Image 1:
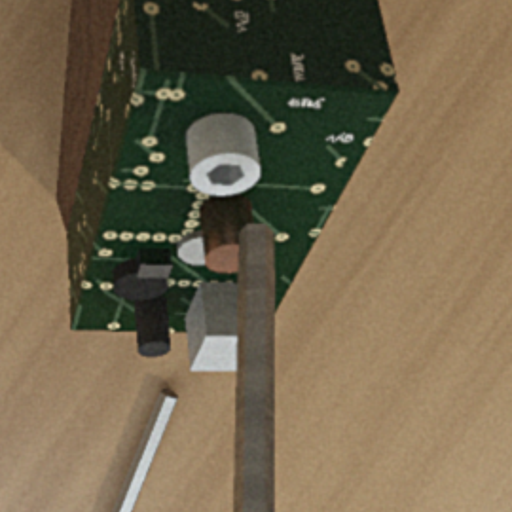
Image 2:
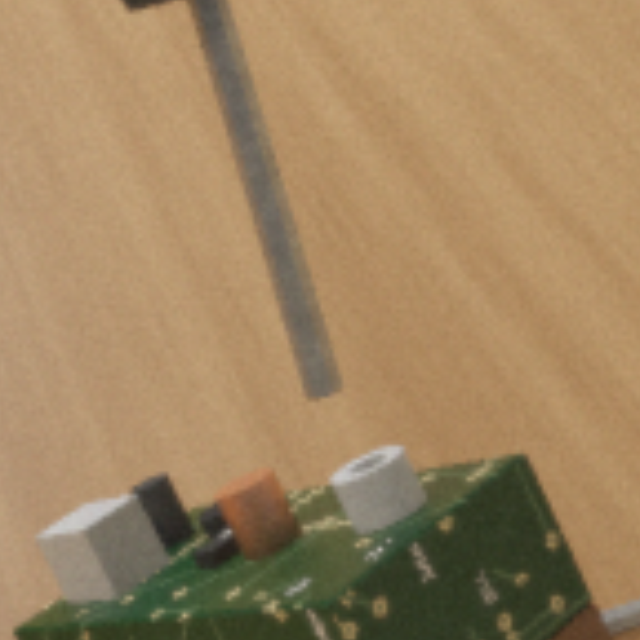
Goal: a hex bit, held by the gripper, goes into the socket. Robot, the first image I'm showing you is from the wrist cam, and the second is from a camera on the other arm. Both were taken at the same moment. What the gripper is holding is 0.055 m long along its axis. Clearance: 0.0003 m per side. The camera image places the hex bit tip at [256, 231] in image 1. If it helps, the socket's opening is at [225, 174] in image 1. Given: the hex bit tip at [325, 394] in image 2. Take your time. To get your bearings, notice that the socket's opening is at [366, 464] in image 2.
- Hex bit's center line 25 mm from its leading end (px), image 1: [254, 447]
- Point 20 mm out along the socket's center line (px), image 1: [246, 339]
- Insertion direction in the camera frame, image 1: [-0.12, -0.85, 0.51]
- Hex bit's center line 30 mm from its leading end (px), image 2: [233, 84]
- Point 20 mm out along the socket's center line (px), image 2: [274, 276]
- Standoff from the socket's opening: 8.2 mm
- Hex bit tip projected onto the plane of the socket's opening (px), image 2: [363, 472]
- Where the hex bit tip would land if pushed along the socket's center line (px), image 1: [247, 167]

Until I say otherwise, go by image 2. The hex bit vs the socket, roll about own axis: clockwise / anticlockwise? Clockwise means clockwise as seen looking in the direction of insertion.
Anticlockwise

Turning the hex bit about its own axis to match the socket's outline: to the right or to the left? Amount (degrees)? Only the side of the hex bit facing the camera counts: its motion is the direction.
Left, 15°

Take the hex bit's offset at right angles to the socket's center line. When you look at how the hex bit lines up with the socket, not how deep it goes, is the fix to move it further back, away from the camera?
Yes

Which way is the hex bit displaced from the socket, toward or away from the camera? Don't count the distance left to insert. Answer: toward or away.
toward

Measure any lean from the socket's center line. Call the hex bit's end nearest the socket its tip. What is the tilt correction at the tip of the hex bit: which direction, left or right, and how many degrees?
Right, 10°

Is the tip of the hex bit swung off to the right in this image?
No.

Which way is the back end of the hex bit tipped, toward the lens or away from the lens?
Away from the lens
